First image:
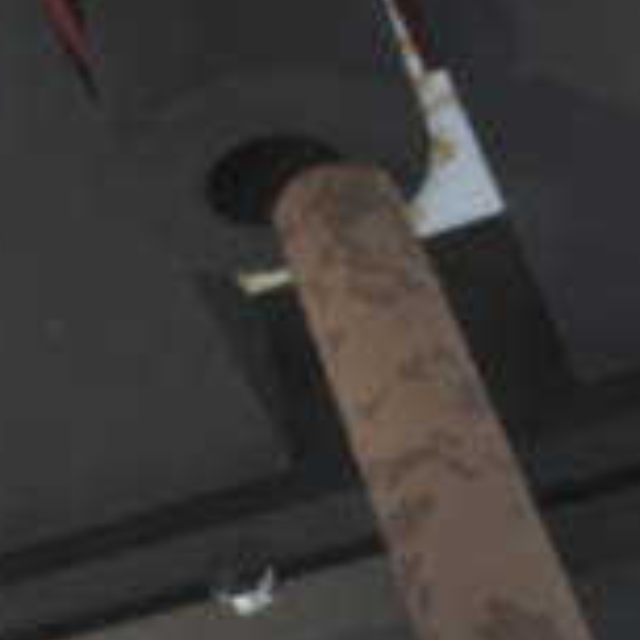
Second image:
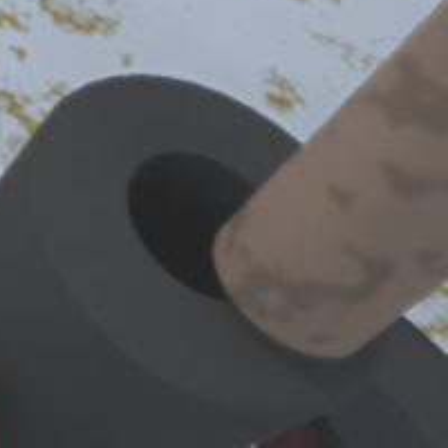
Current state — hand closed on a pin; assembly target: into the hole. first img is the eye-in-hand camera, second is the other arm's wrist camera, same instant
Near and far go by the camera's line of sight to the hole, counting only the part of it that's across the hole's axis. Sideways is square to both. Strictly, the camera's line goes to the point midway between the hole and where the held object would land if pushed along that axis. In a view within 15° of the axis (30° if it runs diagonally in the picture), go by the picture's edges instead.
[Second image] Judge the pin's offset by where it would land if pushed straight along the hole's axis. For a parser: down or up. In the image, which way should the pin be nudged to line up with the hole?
up
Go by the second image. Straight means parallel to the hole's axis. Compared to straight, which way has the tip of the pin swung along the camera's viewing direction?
Toward the camera
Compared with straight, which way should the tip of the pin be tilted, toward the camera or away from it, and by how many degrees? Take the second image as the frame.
Away from the camera, 7°
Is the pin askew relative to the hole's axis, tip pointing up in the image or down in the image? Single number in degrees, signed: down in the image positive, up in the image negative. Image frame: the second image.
4
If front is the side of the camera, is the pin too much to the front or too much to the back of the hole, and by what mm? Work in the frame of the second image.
Too much to the back, 1 mm.
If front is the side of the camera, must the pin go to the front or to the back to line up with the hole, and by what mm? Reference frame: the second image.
To the front, 1 mm.
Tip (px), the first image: (336, 208)
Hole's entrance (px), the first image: (274, 181)
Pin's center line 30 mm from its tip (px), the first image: (498, 625)
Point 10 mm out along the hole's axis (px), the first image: (309, 317)
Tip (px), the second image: (288, 284)
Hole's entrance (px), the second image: (206, 224)
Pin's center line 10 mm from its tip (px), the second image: (404, 181)
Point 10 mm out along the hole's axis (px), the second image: (303, 143)
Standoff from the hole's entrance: 1 mm
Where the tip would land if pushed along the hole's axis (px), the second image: (282, 288)
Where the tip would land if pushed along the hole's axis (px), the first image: (333, 199)
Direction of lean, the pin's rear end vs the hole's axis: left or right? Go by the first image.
Right
